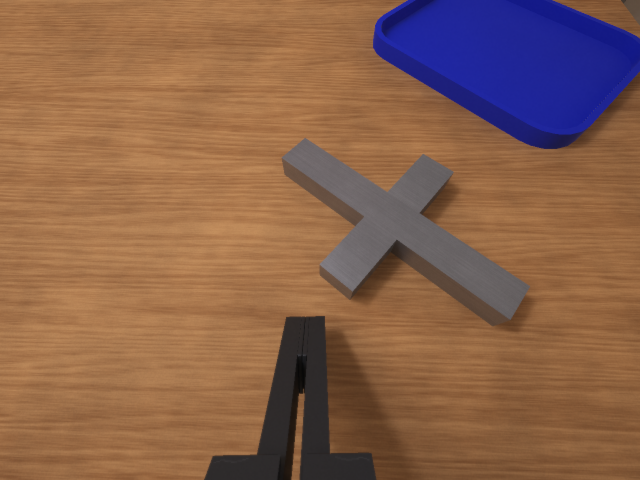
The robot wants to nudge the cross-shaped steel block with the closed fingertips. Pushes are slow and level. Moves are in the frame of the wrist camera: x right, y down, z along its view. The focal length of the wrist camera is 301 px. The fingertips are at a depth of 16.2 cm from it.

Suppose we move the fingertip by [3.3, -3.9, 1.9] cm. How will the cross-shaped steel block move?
It slides along with almost no turn.

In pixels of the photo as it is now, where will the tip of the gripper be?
[363, 258]

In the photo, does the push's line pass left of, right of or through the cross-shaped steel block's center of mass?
Through it

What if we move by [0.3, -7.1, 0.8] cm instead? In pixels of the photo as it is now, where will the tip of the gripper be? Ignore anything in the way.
[312, 202]

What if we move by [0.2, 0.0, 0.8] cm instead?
[310, 328]
